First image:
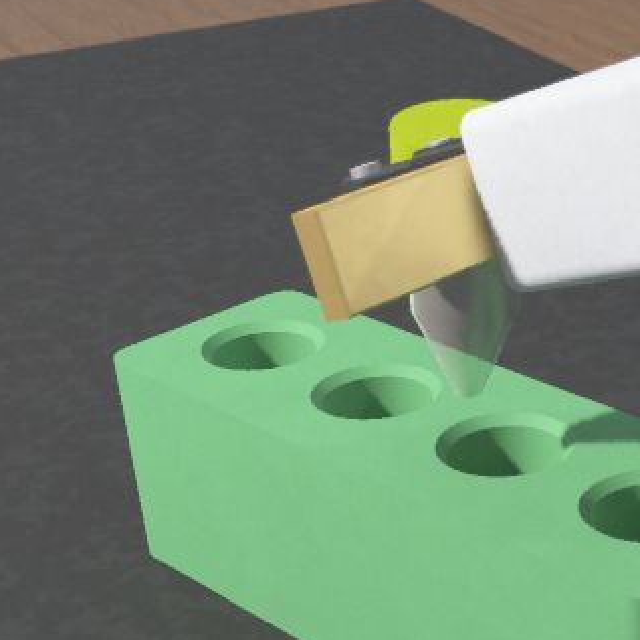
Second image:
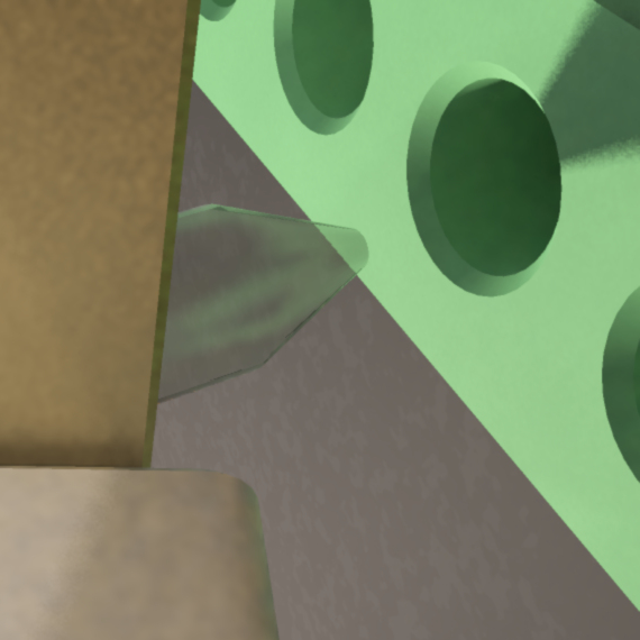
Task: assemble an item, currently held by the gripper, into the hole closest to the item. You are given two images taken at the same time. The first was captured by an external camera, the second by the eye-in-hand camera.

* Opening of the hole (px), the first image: (505, 443)
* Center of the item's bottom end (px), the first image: (468, 391)
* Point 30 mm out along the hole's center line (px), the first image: (495, 293)
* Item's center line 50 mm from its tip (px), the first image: (459, 127)
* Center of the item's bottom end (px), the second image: (355, 248)
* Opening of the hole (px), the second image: (475, 182)
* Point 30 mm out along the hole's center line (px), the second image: (236, 230)
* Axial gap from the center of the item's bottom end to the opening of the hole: 13.1 mm
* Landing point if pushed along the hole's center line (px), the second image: (451, 228)
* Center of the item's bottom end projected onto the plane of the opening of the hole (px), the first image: (473, 455)
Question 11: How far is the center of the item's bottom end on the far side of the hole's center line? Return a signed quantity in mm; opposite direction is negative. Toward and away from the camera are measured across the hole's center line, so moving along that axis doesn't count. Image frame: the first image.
-3.9
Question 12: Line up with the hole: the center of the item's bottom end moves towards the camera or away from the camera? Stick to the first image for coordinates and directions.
Away
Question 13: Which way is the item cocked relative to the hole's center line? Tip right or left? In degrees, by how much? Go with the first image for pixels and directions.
Left, 2 degrees
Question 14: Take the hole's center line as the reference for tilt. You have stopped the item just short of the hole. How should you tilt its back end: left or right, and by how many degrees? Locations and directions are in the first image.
Left, 2°
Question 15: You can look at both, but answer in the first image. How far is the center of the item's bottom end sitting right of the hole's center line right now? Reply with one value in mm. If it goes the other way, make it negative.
-6.1
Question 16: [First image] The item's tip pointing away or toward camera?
away
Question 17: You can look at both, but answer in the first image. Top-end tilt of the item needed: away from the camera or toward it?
The top end needs tilting 5° away from the camera.
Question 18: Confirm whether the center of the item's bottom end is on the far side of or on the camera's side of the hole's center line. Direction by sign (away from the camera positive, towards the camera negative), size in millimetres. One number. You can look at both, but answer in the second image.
5.6
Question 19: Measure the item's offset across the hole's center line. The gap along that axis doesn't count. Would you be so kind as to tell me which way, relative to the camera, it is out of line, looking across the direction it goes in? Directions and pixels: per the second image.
Away from the camera
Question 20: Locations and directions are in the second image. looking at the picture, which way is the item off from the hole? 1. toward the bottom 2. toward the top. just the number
1
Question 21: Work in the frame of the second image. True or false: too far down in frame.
True
